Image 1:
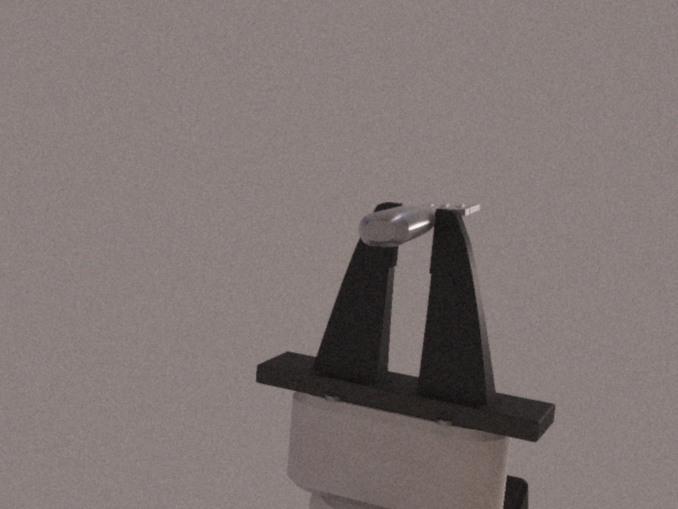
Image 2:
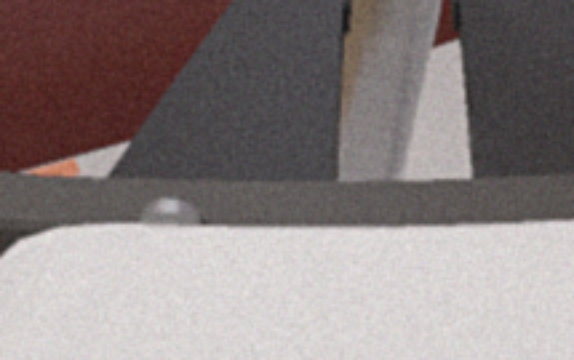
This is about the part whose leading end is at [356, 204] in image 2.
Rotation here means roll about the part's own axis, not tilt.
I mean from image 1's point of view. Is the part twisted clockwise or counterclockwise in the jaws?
Counterclockwise

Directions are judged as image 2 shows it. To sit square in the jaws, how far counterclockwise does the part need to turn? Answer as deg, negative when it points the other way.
+6

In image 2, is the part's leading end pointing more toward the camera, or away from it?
Away
